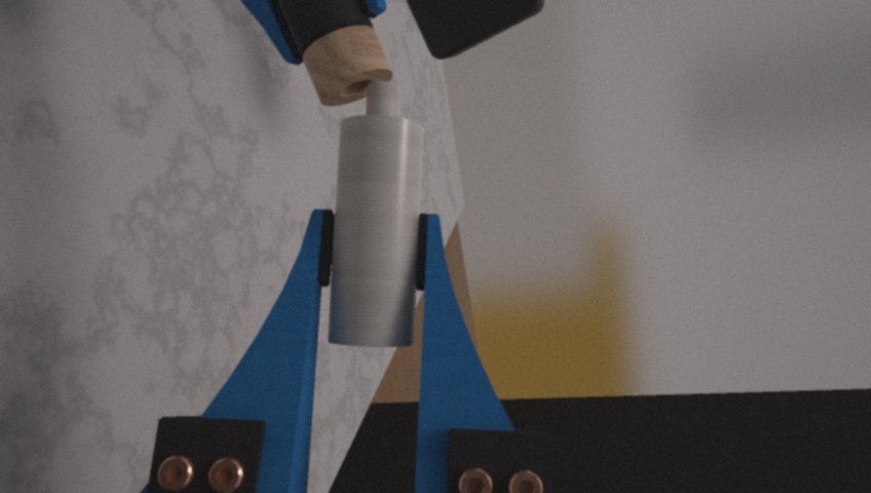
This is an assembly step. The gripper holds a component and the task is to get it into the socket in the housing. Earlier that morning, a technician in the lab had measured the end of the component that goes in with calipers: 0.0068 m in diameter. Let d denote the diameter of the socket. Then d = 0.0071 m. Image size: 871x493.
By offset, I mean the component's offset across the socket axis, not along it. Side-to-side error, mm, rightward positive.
5.2 mm
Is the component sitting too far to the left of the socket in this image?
No
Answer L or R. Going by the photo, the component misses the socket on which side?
R
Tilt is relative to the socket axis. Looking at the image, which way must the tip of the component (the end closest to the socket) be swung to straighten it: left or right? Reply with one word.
left
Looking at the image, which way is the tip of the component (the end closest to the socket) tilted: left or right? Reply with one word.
right
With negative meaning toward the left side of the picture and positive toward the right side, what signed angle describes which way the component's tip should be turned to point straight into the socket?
-25°
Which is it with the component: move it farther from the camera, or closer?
Move it farther from the camera, 2.7 mm.
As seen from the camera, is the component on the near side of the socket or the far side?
near
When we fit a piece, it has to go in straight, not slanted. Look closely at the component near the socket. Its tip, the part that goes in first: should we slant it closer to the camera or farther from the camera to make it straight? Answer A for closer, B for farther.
A
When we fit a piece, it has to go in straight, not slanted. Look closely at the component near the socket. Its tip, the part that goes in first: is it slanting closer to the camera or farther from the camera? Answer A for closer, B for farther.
B
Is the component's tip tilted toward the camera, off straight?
No.
